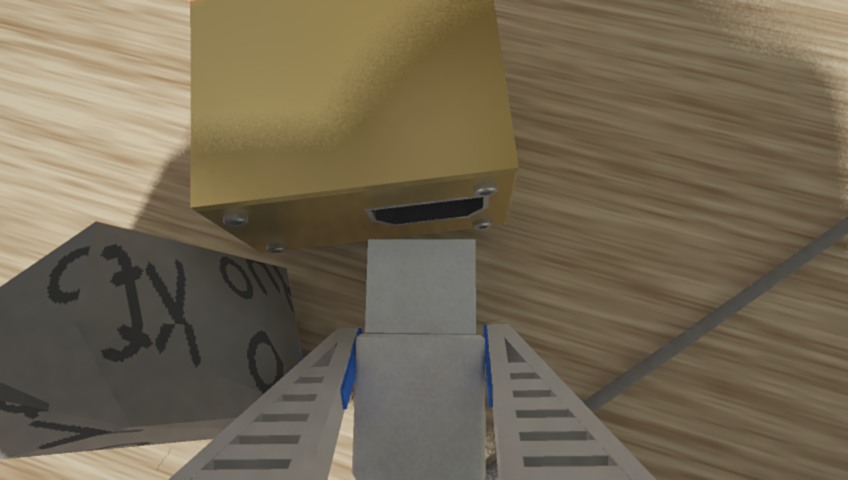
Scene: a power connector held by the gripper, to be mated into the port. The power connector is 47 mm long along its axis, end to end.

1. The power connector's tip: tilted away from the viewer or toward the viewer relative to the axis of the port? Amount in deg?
3° toward
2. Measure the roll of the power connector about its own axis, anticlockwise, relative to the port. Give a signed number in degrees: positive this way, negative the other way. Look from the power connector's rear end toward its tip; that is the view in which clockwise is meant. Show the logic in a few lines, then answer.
Across its tip, its midline runs from [372, 243] to [475, 243]
Matched to the port, that would run from [372, 243] to [475, 243]
So it's rolled about 0°
Final answer: 0
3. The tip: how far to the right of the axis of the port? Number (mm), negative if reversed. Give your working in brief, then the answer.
Tip at [423, 243], port at [429, 212]
Gap along the axis ≈ 5.2 mm
Pushed straight in, it lands at [421, 218]
Its miss has a component of 8.8 px to the left
Scale that way ≈ 5.18 px/mm
Offset = 8.8 / 5.18 = 1.7 mm
Final answer: -1.7
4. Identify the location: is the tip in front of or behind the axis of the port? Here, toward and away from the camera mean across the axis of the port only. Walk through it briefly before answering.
Tip at [423, 243], port at [429, 212]
Gap along the axis ≈ 5.2 mm
Pushed straight in, it lands at [421, 218]
Its miss has a component of 5.3 px away from the viewer
Scale that way ≈ 1.48 px/mm
Offset = 5.3 / 1.48 = 3.6 mm
Final answer: behind
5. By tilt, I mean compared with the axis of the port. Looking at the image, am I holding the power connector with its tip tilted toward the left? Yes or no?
No
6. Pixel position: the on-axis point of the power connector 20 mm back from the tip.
[422, 348]
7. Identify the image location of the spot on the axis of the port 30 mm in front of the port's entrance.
[446, 372]
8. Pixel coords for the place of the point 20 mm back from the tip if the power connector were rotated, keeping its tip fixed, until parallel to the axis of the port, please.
[434, 347]
